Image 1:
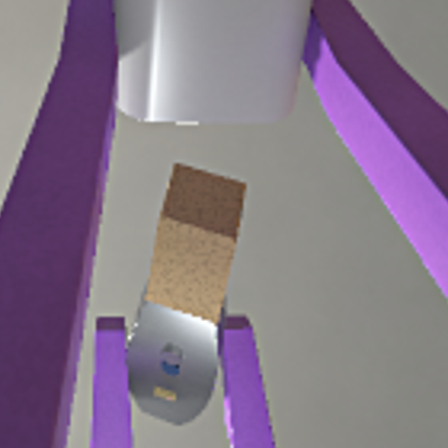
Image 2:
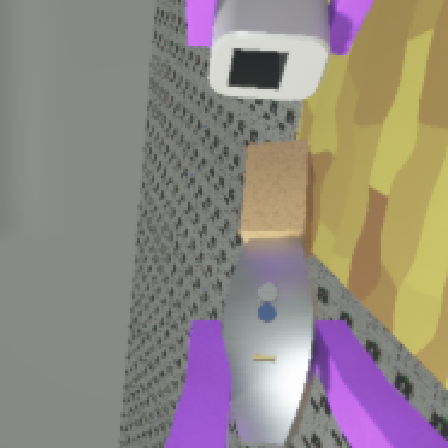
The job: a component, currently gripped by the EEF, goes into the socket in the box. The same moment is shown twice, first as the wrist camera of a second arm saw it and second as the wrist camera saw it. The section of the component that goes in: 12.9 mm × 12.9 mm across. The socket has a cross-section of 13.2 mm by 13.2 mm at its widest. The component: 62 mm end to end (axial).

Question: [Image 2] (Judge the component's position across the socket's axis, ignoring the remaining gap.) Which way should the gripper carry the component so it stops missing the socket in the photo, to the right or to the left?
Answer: It should carry it to the left.
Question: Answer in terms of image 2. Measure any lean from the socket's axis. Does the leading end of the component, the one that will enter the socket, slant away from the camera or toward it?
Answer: toward
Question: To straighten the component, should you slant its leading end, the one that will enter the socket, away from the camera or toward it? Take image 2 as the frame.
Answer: away
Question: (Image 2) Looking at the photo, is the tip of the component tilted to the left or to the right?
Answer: To the right.
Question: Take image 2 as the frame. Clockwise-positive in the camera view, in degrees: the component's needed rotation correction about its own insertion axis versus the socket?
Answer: 18°
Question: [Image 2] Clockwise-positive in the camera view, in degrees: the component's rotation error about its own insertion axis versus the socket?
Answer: -18°
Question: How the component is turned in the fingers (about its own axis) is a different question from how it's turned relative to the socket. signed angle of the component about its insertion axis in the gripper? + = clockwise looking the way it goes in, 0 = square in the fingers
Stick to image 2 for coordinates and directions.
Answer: -17°
